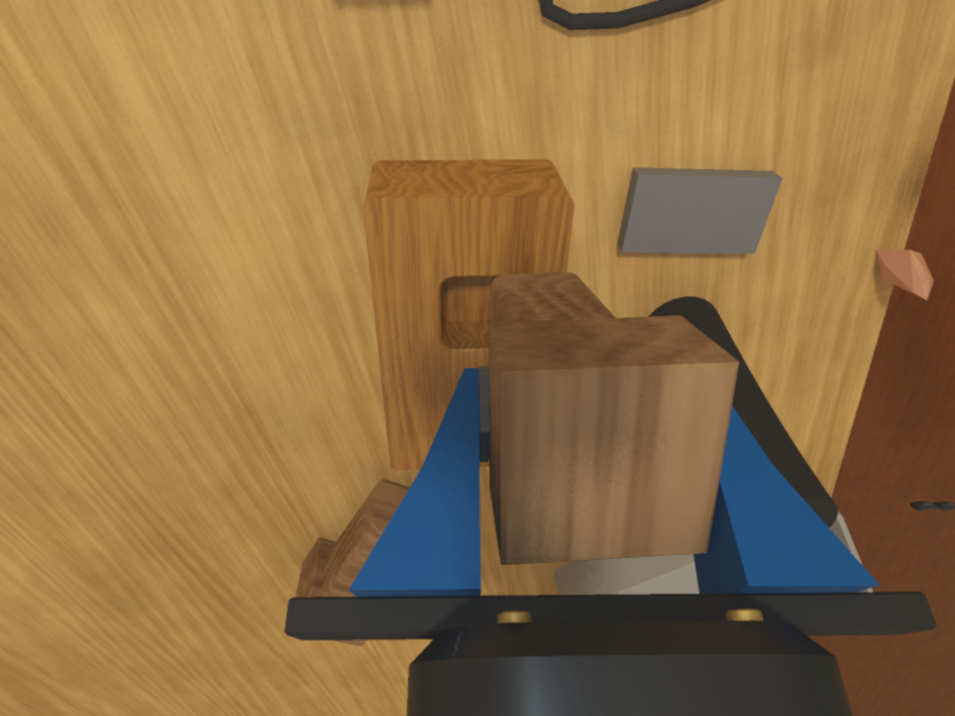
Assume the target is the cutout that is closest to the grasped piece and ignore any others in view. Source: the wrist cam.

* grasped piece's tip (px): (535, 317)
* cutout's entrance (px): (483, 315)
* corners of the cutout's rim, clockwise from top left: (439, 278), (528, 276), (523, 348), (441, 350)
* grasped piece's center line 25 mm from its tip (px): (550, 346)
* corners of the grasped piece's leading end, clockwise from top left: (490, 274), (582, 271), (577, 357), (490, 360)
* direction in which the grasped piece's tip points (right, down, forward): [-0.07, -0.38, 0.92]
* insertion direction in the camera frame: [-0.07, -0.60, 0.80]

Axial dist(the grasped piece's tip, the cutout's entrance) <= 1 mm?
no
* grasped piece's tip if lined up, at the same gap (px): (486, 335)
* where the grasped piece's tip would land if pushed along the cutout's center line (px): (530, 298)
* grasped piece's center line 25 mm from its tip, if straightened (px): (549, 367)

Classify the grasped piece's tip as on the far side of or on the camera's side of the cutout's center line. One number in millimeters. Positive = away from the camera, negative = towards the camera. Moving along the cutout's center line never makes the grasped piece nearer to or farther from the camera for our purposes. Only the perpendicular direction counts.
-2.7

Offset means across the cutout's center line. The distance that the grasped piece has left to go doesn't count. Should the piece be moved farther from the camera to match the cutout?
Yes

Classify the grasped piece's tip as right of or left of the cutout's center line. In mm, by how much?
16.0 mm right

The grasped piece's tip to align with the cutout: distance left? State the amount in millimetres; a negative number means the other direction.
16.0

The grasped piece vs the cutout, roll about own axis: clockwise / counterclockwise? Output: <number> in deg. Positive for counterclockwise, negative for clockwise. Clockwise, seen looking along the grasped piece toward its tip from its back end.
1

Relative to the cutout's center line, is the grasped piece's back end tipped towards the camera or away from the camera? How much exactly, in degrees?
14 degrees towards

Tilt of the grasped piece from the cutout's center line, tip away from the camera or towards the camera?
away
